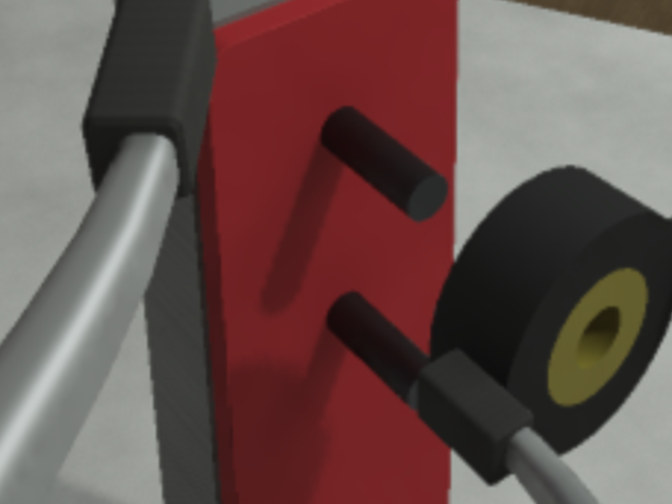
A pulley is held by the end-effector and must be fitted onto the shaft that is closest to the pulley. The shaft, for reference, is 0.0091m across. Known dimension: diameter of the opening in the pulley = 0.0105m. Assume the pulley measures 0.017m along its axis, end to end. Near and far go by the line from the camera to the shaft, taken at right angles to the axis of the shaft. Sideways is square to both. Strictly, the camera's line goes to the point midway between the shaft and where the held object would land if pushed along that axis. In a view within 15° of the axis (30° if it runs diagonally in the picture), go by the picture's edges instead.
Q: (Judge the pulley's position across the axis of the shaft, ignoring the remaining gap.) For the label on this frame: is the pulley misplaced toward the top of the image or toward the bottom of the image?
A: Bottom
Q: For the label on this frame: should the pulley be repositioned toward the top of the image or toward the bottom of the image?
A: Top
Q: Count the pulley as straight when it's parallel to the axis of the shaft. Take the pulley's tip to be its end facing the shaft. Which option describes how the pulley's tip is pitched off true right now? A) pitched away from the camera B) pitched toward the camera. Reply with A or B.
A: B
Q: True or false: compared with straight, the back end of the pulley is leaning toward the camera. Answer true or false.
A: false
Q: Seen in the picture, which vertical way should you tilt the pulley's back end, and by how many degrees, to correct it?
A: Down, 3°
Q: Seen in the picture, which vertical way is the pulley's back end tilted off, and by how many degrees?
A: Up, 3°
